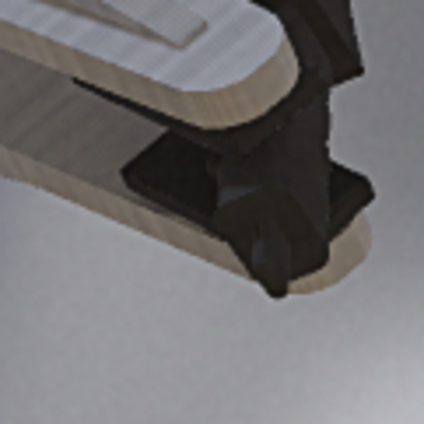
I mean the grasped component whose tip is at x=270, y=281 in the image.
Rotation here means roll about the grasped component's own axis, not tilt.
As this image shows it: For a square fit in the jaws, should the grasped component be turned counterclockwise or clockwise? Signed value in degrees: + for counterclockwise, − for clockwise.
-8.9
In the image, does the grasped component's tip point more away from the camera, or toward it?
toward
